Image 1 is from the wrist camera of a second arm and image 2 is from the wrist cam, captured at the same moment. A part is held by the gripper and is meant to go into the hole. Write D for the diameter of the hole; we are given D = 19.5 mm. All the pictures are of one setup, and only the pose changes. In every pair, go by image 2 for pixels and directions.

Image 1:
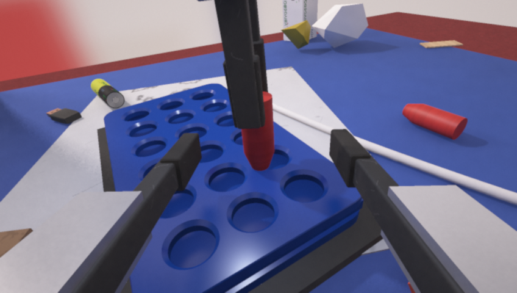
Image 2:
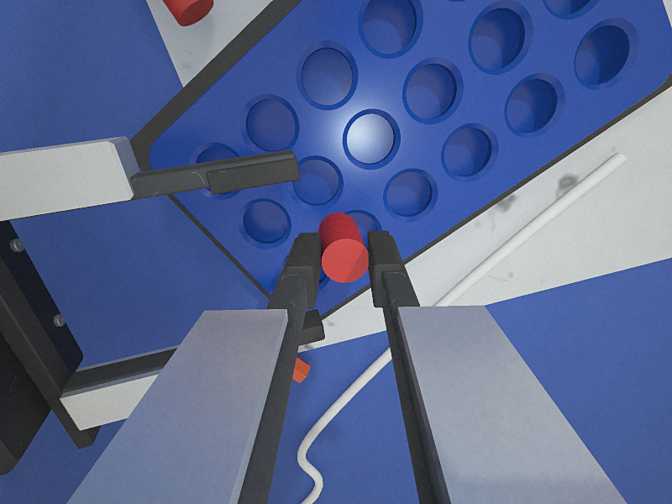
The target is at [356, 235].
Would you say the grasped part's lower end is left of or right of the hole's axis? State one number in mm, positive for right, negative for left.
-8.2
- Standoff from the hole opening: 0.5 mm

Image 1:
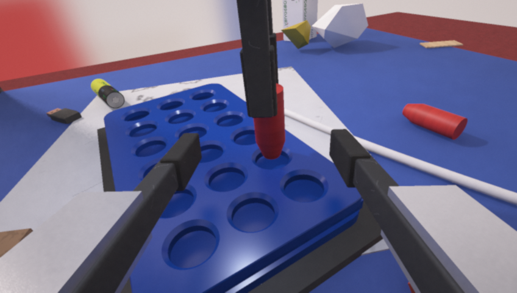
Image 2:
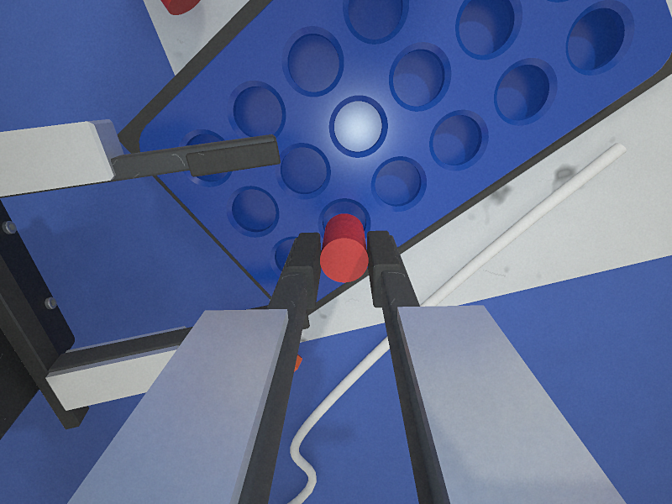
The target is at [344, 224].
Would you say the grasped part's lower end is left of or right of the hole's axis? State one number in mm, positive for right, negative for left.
0.0
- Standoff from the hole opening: 1.4 mm

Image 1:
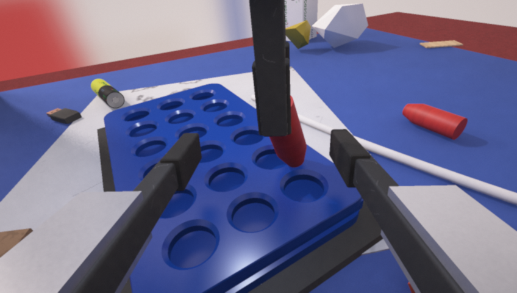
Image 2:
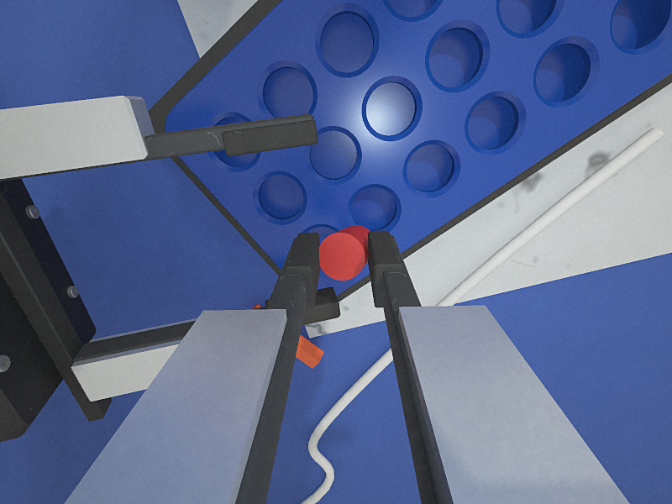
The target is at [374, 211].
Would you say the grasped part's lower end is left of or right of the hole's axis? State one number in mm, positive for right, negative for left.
-8.3
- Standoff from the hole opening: 1.6 mm

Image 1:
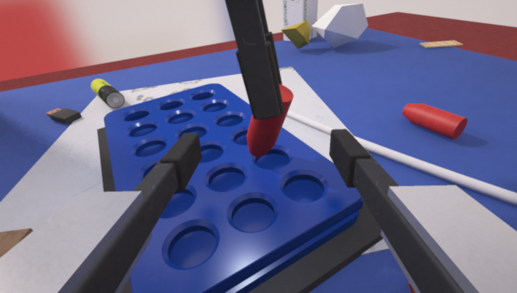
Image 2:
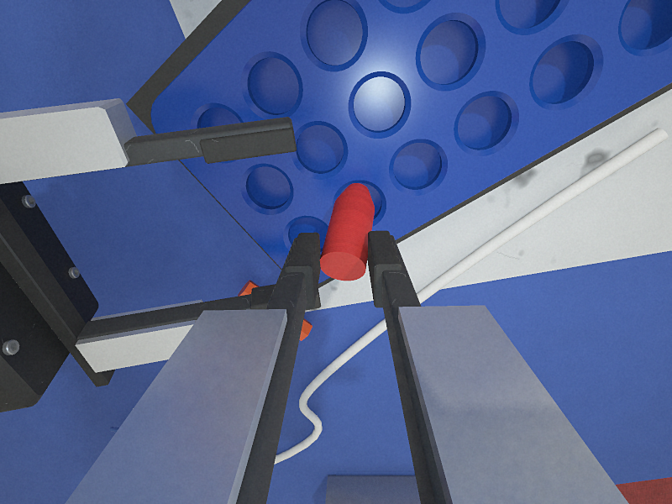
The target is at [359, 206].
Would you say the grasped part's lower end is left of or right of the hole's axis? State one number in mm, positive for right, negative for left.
-1.0
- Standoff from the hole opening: 4.5 mm
